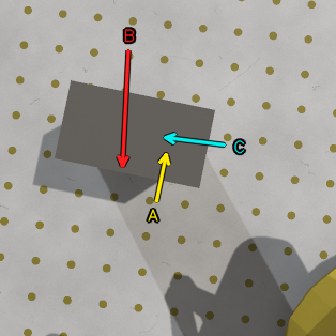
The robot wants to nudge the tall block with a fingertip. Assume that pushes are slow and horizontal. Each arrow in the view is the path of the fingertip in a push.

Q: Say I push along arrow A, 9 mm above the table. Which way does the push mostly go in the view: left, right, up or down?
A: up

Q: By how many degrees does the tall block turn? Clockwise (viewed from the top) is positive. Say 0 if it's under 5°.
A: -24
